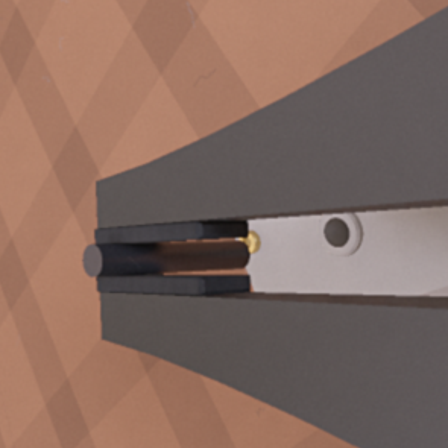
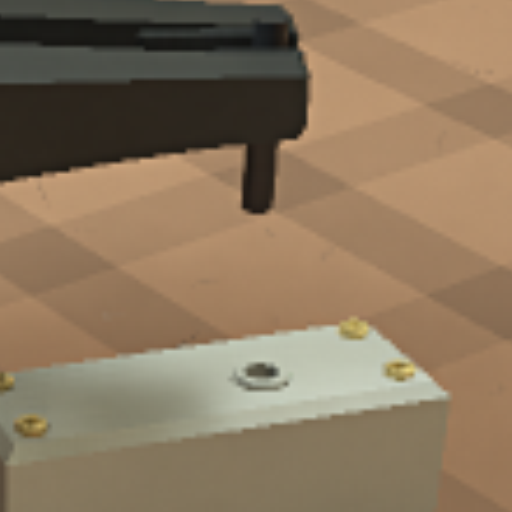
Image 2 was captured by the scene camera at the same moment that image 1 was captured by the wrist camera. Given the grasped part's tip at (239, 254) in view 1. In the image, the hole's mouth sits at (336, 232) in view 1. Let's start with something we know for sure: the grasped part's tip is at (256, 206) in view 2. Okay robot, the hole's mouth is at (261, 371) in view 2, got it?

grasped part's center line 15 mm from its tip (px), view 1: (160, 258)
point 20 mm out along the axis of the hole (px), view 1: (249, 250)
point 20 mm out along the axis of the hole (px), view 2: (271, 237)
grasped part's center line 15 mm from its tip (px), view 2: (265, 102)
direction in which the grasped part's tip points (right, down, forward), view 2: [0.02, 0.75, 0.66]
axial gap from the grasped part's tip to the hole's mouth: 24 mm
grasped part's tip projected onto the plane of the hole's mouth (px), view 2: (245, 371)
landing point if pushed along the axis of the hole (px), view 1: (348, 232)
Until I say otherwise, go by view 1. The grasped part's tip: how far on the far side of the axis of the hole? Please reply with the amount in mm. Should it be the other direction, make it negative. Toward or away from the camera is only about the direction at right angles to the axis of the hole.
-2
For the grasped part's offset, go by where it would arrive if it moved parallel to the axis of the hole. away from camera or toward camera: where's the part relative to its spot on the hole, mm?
toward camera, 2 mm
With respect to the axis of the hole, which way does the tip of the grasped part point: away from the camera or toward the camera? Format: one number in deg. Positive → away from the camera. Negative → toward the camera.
1.4
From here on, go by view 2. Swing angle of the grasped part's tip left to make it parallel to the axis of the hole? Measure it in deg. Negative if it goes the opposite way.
-0.5
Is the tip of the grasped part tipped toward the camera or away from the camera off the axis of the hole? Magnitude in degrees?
away, 6.7°
